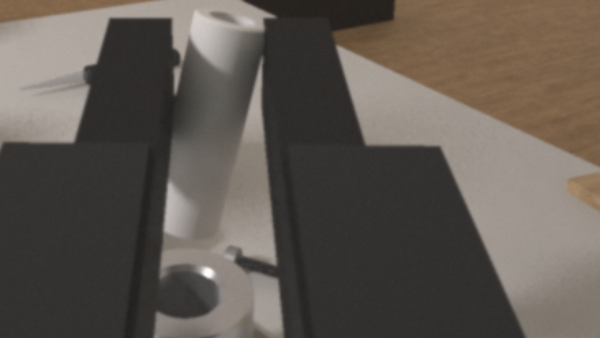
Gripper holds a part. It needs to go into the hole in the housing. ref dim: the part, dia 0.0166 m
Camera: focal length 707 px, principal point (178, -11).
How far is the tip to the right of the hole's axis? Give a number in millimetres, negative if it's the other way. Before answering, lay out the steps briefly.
Tip at (184, 219), hole at (184, 289)
Gap along the axis ≈ 18.9 mm
Pushed straight in, it lands at (184, 290)
Its miss has a component of 0.0 px to the right
Scale that way ≈ 4.22 px/mm
Offset = 0.0 / 4.22 = 0.0 mm
Answer: 0.0
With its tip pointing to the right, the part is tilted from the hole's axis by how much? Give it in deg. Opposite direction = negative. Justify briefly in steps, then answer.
Tip at (184, 219)
30 mm back along its center line: (213, 97)
If it were straight, that would be at (182, 99)
The difference has a component of 30.6 px to the right
At about 4.53 px/mm, that's 30.6 / 4.53 = 6.8 mm
Its tail end leans asin(6.8 / 30) = 13° that way, so its tip points to the left
Answer: -13
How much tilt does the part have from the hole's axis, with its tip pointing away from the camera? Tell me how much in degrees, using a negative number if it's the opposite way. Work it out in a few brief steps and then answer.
If it were straight, the part would be seen about 57° from end-on
It's seen about 63° from end-on
Its tail end leans 63 - 57 = 6° further from the camera, so its tip points nearer to the camera
Answer: -6
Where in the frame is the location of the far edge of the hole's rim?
(184, 267)
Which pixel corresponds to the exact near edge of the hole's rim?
(185, 314)
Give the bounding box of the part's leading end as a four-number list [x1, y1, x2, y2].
[148, 201, 219, 239]
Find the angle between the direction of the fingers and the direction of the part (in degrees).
106°
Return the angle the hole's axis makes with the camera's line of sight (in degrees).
52°
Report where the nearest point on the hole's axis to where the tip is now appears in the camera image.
(184, 219)
